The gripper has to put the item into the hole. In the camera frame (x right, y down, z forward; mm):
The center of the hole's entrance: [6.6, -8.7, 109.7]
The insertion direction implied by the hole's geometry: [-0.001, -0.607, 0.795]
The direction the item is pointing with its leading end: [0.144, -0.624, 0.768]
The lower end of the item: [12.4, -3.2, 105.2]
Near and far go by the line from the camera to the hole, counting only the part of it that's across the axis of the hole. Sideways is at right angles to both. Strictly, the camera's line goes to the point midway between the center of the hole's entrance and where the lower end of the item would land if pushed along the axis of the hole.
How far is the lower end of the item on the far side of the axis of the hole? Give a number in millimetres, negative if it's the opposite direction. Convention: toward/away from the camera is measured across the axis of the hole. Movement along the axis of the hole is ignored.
2.6
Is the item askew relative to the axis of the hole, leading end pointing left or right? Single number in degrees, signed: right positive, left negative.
8.5
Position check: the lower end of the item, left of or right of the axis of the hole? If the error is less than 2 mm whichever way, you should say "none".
right
